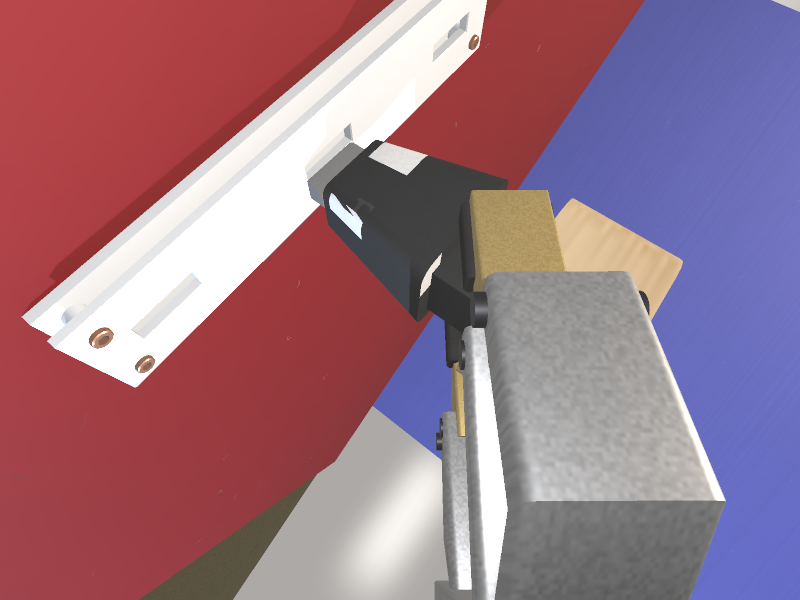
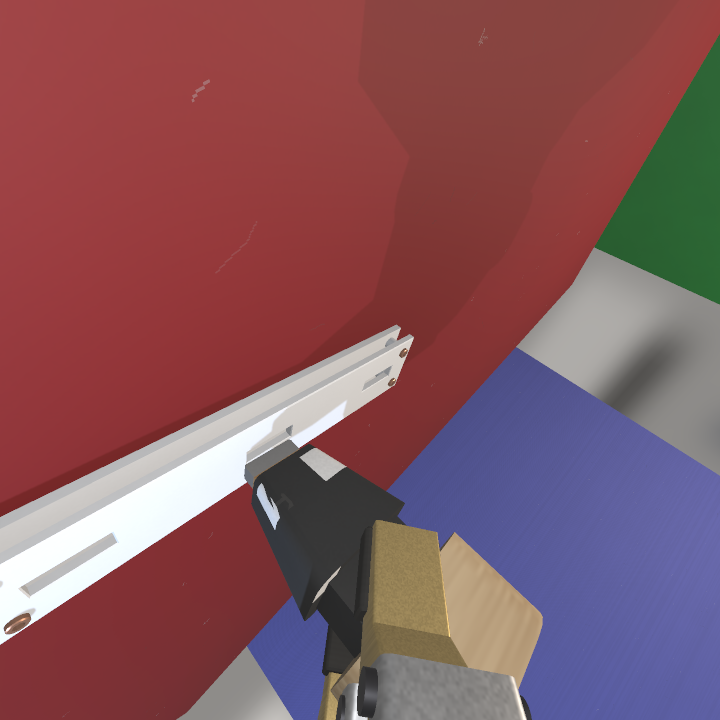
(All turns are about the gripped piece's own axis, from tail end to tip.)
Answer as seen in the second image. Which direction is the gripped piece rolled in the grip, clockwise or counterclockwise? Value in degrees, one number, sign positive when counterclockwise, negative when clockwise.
-0.1
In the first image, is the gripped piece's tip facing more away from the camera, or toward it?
Away
